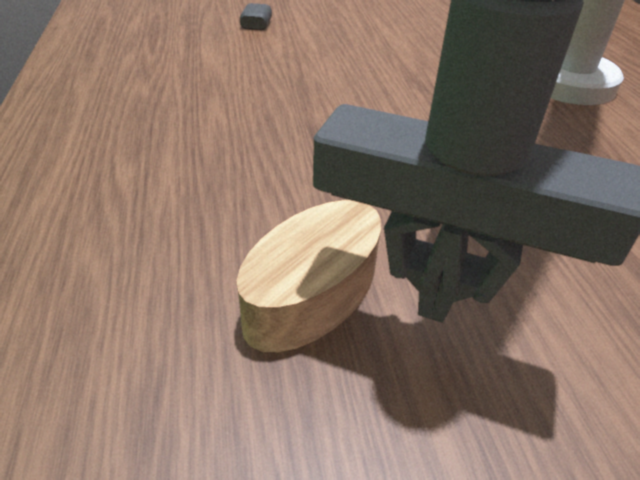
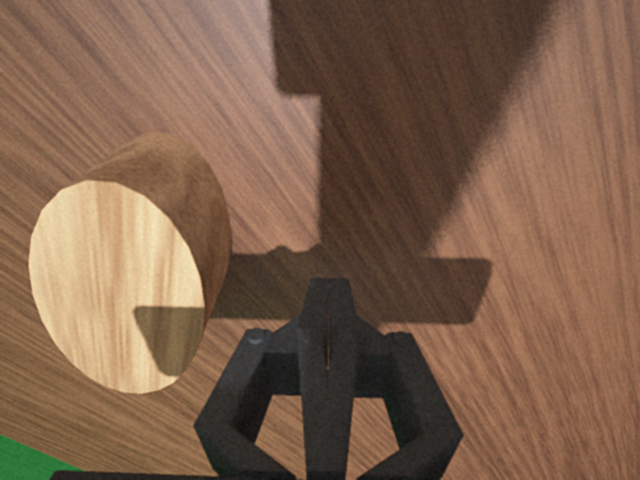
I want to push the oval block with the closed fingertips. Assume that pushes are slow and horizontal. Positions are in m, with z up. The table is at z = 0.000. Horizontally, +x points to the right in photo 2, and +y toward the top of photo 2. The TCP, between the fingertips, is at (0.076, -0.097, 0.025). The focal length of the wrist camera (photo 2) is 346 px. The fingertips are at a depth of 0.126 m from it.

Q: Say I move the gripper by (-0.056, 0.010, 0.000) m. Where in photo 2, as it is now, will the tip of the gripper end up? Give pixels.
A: (170, 276)

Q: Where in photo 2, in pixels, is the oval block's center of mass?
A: (144, 277)

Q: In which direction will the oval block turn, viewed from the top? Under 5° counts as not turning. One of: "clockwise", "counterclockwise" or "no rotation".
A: counterclockwise
